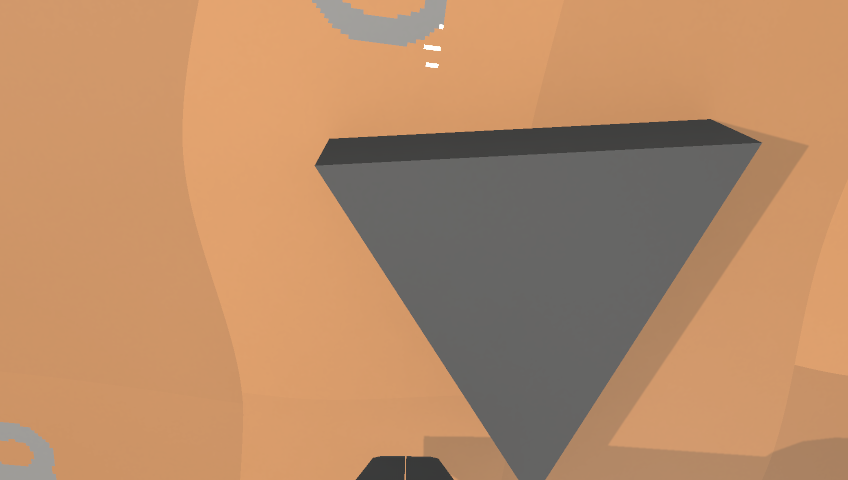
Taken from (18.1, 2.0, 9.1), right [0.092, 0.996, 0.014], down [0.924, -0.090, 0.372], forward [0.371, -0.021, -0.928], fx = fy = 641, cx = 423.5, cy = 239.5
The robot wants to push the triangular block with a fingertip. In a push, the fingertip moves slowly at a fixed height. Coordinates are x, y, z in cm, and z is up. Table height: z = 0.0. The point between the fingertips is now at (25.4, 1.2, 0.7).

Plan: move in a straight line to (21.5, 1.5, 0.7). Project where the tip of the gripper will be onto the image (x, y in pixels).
(397, 241)

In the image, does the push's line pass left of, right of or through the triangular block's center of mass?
Left of it

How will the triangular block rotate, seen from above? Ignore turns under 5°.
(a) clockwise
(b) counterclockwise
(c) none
a
